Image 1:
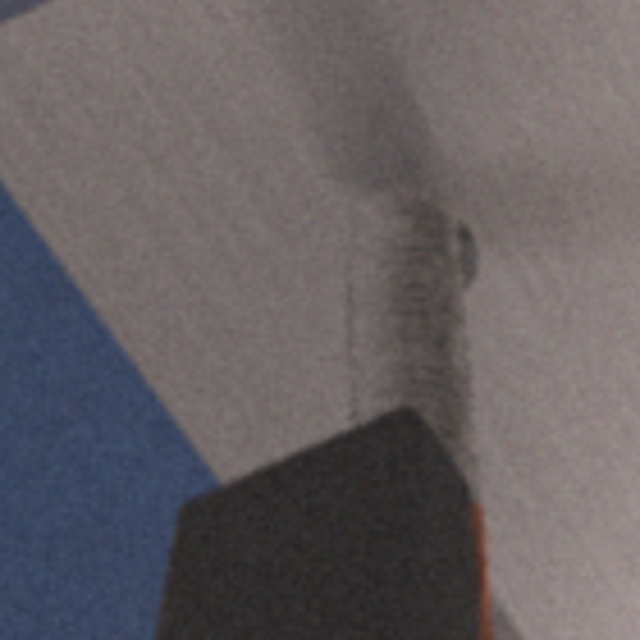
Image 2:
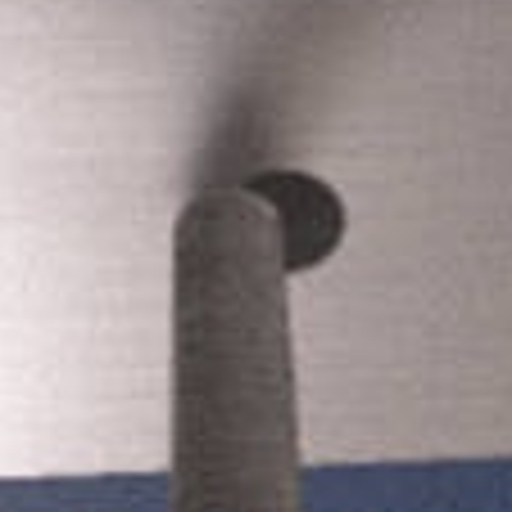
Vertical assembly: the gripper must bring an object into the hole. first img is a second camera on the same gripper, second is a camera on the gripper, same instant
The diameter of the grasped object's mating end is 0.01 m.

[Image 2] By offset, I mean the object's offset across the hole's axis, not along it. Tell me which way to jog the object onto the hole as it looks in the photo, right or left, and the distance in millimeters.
Right, 5 millimeters
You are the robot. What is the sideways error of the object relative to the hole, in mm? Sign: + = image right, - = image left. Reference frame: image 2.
-5 mm
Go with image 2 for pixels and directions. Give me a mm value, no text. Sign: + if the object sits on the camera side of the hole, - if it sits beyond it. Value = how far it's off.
2
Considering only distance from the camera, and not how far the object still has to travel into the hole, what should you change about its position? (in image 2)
Move it farther from the camera
